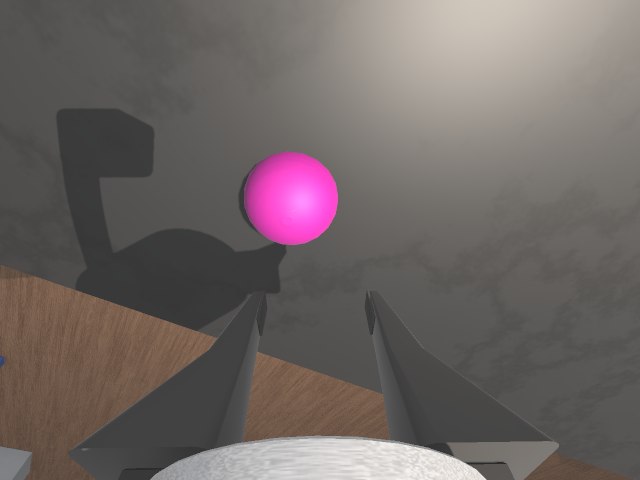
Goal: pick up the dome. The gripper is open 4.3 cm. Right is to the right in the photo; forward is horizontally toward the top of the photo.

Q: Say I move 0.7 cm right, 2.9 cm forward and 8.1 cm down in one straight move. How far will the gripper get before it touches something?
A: About 6.1 cm
